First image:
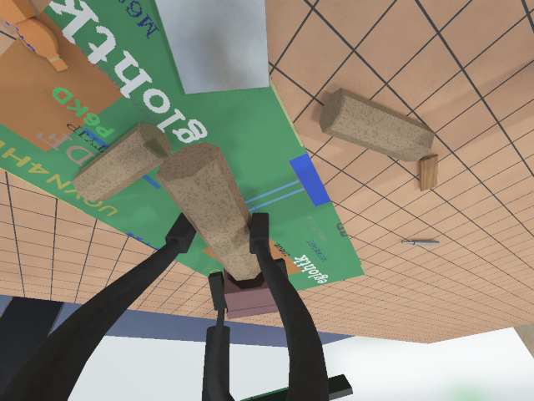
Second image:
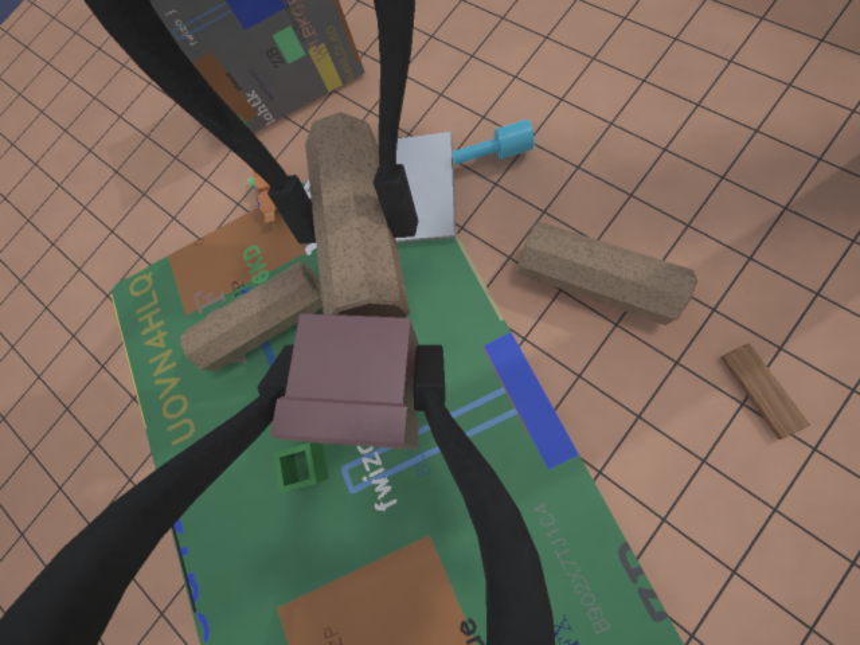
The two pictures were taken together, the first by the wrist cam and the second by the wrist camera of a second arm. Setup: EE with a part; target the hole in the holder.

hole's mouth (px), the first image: x=248, y=267
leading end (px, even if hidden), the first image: x=247, y=261
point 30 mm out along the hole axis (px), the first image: x=246, y=241
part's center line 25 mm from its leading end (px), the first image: x=234, y=240
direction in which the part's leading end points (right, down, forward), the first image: [0.25, 0.67, 0.70]
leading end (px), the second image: x=368, y=320
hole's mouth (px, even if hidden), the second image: x=367, y=332
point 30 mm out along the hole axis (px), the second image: x=376, y=257
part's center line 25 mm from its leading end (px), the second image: x=359, y=261
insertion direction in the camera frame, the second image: [-0.07, 0.96, -0.29]
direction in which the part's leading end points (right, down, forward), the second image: [0.19, 0.93, -0.32]
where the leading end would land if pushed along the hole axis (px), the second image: x=367, y=334
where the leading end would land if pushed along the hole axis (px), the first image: x=247, y=265

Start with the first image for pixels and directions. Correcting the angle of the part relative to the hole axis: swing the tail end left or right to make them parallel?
right

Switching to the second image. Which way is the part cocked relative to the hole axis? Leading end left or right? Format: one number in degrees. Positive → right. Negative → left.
14

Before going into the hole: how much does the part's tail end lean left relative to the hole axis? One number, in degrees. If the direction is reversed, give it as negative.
14
